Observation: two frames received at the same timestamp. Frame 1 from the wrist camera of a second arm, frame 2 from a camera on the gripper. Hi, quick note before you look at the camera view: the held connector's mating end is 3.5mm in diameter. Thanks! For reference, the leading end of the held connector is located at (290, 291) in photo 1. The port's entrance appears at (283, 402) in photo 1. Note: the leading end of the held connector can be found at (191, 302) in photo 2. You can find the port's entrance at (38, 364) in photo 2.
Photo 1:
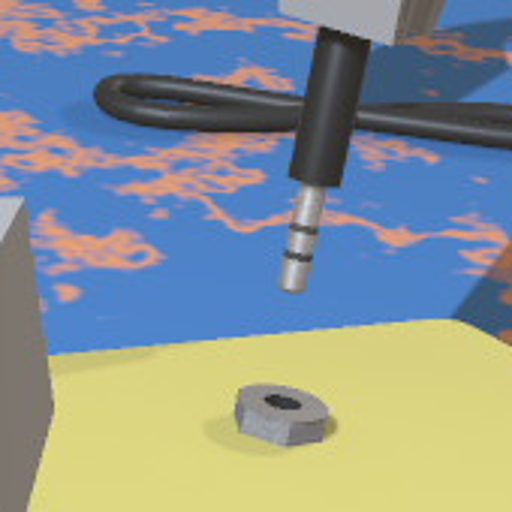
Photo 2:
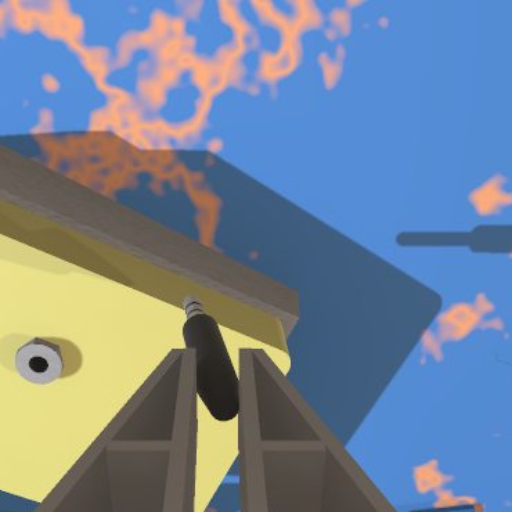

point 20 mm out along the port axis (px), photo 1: (321, 222)
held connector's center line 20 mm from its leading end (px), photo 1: (324, 134)
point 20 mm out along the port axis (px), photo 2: (17, 418)
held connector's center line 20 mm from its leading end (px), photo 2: (204, 344)
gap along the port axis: 0.9 mm
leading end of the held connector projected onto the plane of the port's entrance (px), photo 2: (191, 300)
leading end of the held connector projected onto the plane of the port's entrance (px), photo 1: (289, 298)
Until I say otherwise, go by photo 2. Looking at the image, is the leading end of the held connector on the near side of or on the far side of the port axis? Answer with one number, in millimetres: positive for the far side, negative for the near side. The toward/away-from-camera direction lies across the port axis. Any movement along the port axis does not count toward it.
-22.6
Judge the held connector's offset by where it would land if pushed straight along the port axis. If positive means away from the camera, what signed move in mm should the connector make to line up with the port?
+22.6 mm
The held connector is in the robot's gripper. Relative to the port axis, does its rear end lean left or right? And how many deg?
6° right
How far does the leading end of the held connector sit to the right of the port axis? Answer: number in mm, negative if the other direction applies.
27.5
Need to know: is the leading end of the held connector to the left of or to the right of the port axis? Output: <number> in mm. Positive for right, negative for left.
27.5
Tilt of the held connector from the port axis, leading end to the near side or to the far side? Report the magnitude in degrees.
4° to the far side
